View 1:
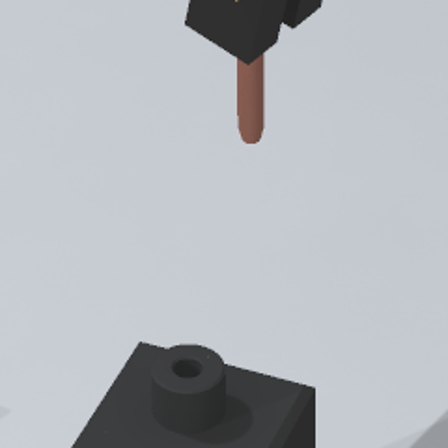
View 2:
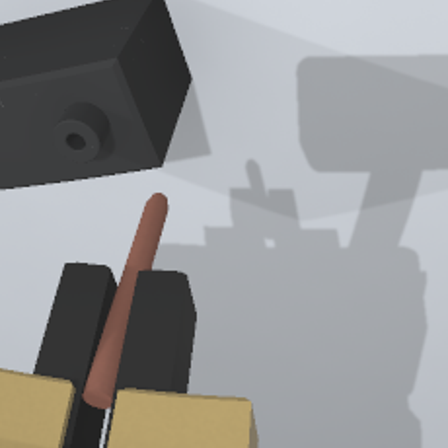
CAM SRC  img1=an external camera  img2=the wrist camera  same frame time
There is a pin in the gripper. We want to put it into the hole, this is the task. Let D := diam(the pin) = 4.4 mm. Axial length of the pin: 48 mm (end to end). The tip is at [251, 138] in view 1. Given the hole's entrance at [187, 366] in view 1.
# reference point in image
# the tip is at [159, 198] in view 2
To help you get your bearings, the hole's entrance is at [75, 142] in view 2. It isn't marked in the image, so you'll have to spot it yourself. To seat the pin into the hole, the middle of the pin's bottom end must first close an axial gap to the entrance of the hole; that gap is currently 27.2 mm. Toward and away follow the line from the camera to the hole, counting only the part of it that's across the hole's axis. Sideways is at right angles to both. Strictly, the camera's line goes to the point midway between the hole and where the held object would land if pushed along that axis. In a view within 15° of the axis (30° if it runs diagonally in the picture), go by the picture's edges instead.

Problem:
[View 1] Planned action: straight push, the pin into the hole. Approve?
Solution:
Not yet. Move the pin 11 mm left and 25 mm towards the camera. Then guide it straight in.
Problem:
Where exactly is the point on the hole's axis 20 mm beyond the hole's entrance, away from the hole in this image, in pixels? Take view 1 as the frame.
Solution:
[185, 271]
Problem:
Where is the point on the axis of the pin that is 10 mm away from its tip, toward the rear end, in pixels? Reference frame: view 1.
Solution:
[250, 88]
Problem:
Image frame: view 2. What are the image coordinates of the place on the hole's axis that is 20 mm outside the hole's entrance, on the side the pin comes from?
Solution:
[47, 192]
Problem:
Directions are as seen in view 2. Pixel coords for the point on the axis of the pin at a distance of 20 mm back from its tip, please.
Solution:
[137, 270]
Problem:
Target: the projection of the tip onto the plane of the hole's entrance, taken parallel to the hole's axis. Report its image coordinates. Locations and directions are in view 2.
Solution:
[183, 125]
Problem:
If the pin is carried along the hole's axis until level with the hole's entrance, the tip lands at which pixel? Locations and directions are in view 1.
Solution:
[252, 267]
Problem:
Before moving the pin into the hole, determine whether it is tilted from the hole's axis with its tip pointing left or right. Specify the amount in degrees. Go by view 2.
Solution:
0 deg
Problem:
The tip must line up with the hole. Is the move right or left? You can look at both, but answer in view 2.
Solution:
left
